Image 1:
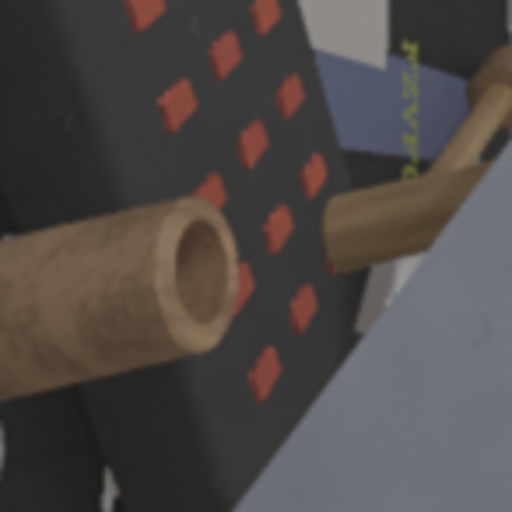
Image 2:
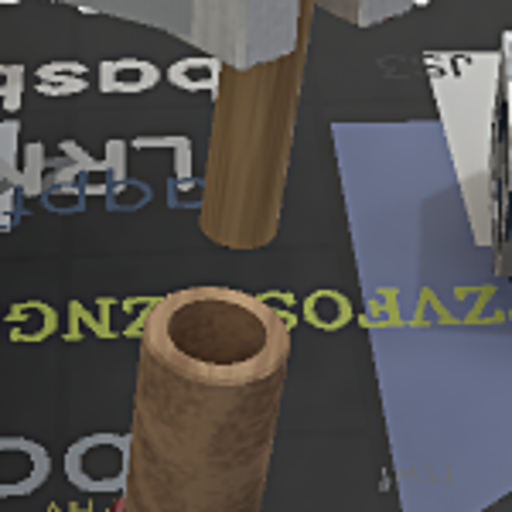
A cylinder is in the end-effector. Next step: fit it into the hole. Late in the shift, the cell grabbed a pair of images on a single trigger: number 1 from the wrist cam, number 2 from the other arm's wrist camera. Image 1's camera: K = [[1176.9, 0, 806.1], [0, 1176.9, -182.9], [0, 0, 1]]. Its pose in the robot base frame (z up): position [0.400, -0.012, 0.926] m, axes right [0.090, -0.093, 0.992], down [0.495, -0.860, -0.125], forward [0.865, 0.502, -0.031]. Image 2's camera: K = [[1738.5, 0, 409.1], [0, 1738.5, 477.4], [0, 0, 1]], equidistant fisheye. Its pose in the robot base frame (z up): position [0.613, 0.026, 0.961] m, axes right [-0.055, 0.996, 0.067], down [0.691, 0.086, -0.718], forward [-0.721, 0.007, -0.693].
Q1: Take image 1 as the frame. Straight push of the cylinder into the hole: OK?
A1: Yes. It's lined up and straight, so push it straight in.
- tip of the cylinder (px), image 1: (336, 234)
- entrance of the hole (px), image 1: (202, 270)
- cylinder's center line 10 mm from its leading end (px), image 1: (451, 208)
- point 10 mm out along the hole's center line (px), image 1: (319, 242)
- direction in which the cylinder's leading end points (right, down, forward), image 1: [-0.98, 0.22, -0.02]
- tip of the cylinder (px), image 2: (237, 228)
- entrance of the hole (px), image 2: (217, 331)
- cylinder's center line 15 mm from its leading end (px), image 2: (261, 70)
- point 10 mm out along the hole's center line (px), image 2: (231, 238)
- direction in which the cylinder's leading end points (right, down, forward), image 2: [-0.18, 0.71, 0.68]
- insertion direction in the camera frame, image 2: [-0.19, 0.70, 0.69]
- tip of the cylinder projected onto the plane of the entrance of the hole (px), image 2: (221, 334)
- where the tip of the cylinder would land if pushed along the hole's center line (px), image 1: (204, 266)
